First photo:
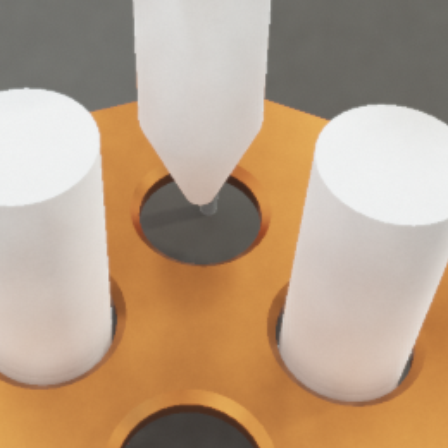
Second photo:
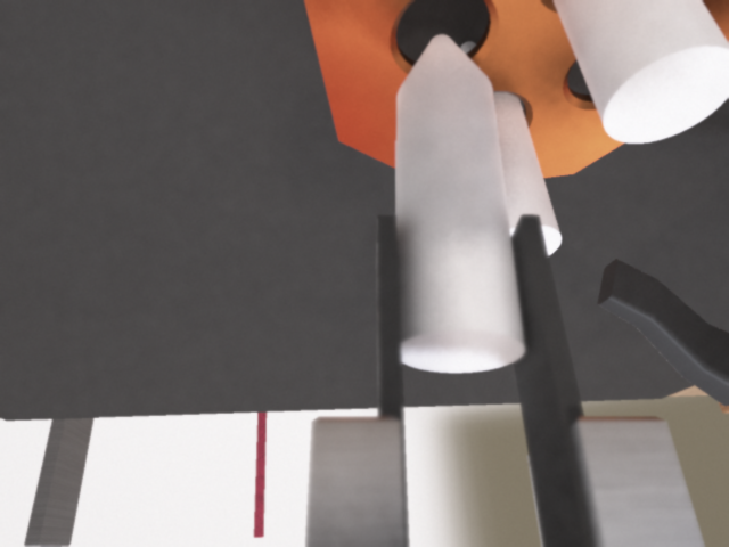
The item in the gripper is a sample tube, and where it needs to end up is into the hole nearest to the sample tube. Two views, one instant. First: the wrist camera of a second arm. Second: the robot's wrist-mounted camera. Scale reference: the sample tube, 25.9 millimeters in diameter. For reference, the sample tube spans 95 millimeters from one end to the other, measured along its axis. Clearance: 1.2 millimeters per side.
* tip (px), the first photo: (199, 194)
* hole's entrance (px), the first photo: (200, 208)
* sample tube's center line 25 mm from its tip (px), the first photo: (200, 109)
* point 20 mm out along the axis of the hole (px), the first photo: (204, 148)
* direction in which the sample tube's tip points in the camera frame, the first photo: [0.01, 0.77, 0.64]
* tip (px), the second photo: (440, 44)
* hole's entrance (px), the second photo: (443, 37)
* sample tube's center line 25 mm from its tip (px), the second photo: (444, 106)
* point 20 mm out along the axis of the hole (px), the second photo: (454, 84)
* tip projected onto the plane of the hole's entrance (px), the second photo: (439, 37)
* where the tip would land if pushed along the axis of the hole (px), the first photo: (199, 203)

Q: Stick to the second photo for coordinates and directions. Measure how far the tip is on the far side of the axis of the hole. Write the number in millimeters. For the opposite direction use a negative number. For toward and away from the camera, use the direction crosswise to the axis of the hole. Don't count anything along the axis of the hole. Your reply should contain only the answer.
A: -0.4

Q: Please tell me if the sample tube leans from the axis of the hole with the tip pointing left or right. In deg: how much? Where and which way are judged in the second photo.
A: 6° right

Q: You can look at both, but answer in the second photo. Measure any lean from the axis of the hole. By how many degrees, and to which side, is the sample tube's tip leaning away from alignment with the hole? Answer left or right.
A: 6 degrees, right

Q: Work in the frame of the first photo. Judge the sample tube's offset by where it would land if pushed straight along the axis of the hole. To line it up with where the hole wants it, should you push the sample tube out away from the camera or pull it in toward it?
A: Pull in

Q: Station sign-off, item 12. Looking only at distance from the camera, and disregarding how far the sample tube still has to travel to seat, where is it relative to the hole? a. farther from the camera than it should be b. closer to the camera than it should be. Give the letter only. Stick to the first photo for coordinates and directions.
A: a
